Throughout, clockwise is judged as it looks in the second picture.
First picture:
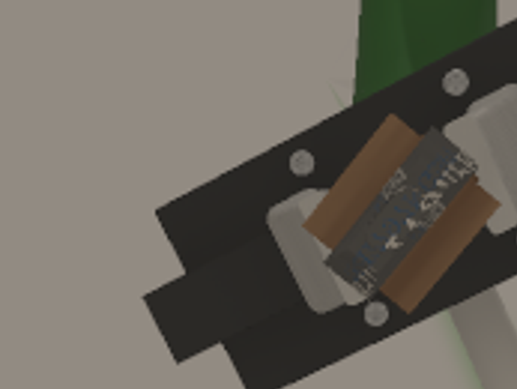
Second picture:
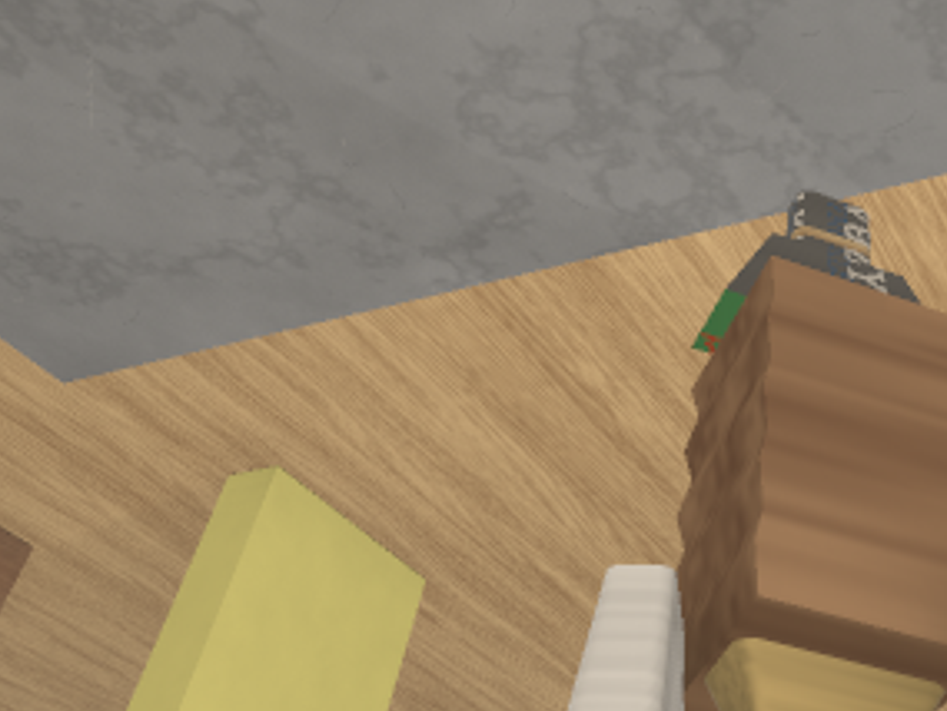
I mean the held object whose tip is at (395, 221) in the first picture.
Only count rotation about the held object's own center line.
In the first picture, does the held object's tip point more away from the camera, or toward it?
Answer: Toward

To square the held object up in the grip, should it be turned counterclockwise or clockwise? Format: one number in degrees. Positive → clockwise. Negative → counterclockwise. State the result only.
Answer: -24
